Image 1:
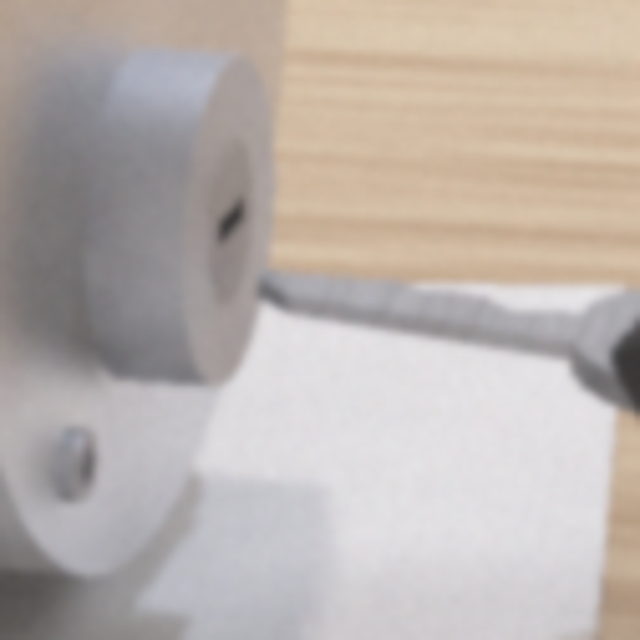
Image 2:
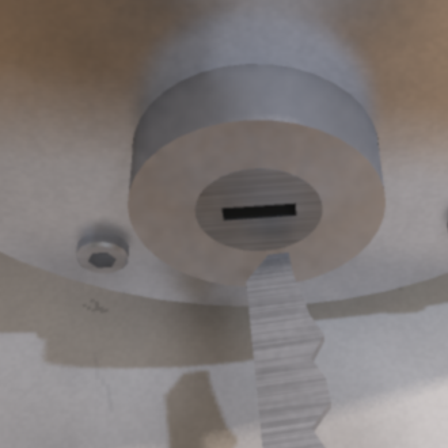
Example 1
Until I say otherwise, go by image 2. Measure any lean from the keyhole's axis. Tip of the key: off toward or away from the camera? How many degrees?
Toward, 7°
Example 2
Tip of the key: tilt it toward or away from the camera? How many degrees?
Away, 7°
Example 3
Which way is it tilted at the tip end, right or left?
left
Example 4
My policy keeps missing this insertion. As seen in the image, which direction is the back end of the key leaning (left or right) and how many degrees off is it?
Right, 4 degrees
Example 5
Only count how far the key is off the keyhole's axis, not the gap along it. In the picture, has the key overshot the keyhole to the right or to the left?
It has overshot to the right.
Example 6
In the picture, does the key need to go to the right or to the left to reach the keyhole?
It needs to go to the left.
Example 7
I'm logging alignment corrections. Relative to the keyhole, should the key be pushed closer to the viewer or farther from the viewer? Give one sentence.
It should be pushed closer to the viewer.
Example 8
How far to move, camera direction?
6 mm toward the camera.
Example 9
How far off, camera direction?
6 mm too far from the camera.
